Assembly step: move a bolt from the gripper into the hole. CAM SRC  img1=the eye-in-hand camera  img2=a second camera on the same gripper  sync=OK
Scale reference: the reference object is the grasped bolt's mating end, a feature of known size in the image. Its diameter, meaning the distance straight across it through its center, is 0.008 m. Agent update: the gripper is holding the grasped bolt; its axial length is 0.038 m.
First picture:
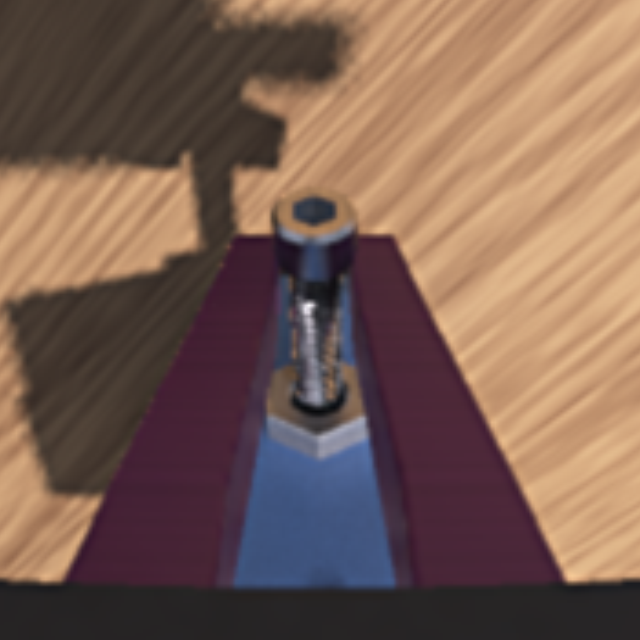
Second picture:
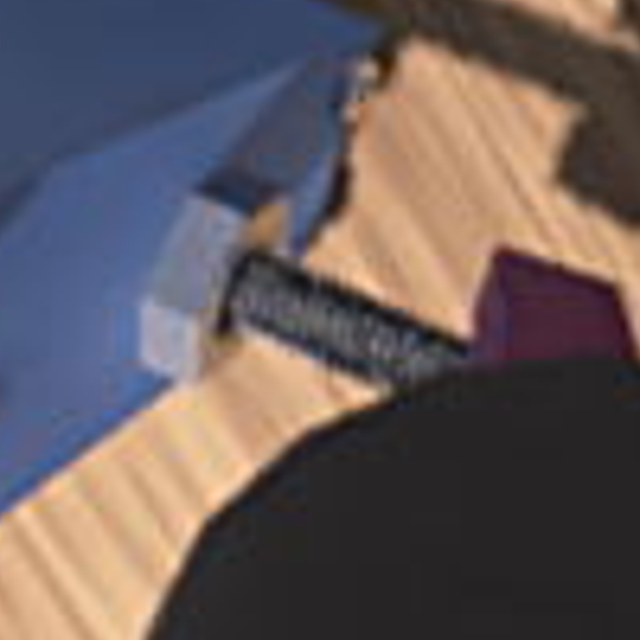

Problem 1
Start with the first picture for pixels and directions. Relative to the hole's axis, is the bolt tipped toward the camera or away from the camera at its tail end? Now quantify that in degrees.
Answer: Toward, 1 degree
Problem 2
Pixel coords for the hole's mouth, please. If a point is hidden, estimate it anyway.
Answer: [318, 393]
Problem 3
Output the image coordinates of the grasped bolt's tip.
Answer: [318, 388]
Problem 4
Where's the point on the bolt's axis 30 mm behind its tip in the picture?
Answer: [315, 253]
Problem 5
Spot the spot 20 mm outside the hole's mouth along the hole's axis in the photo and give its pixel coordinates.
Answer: [318, 306]
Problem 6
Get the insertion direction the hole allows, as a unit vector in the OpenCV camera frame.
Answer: [0.01, 0.74, 0.67]
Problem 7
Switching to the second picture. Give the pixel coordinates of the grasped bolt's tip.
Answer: [250, 287]
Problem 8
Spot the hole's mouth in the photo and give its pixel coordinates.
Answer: [244, 290]
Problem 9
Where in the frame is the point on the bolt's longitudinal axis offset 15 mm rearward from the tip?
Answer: [403, 355]
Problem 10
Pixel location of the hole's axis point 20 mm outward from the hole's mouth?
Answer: [450, 382]
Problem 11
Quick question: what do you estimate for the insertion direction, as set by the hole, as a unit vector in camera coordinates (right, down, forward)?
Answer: [-0.91, -0.40, 0.13]
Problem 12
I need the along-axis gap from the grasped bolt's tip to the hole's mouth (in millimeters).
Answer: 0.2 mm
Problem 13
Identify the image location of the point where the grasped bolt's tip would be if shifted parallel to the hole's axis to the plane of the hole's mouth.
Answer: [248, 286]
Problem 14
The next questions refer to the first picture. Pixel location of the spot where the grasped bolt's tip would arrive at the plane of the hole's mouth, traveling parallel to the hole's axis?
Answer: [318, 389]
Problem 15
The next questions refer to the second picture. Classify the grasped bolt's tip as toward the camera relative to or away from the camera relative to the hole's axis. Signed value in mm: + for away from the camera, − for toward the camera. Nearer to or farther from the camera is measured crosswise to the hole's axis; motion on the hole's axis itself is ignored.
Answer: 0.8
